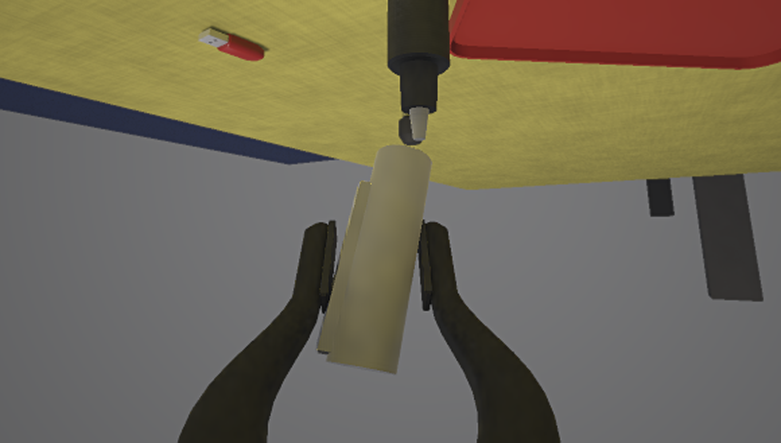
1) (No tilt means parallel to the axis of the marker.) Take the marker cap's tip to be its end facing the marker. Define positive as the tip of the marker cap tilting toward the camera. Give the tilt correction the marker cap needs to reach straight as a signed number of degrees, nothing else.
19

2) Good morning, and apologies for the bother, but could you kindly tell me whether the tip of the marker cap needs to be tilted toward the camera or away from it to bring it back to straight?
Toward

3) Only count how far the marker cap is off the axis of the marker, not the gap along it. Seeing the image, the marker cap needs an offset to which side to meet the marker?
The right

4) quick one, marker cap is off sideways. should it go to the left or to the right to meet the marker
to the right

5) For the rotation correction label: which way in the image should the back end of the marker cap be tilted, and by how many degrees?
Right, 10°

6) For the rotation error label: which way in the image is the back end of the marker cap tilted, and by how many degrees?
Left, 10°

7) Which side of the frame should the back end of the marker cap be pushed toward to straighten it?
Right
